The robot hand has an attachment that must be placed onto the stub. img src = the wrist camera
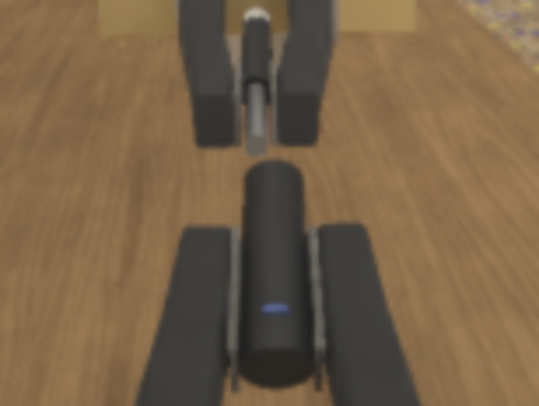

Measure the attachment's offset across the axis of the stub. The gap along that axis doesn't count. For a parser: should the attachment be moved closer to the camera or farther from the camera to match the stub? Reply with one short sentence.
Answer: It should be moved closer to the camera.

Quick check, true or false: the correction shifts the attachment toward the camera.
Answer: True

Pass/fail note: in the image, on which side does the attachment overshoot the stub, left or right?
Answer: Right

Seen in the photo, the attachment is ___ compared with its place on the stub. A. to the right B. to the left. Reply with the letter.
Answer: A

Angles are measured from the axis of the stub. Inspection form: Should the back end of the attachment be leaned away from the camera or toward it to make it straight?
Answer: The back end should be leaned 17° toward the camera.

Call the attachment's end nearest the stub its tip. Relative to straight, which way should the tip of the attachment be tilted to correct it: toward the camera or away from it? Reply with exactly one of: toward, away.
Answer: away

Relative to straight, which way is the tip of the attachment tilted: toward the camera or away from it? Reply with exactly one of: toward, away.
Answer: toward
